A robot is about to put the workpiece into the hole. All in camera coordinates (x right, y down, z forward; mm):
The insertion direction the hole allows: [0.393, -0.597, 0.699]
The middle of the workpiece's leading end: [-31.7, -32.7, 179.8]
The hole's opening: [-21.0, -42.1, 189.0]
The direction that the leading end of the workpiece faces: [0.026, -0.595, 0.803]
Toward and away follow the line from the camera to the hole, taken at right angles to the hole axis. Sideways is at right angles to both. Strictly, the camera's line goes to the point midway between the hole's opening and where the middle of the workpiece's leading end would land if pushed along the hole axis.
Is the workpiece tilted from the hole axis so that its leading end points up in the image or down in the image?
Up
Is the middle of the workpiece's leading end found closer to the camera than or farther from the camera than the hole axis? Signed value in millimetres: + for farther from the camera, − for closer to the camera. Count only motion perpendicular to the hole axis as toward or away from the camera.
4
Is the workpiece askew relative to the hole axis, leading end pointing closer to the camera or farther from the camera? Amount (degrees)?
Farther, 18.3°
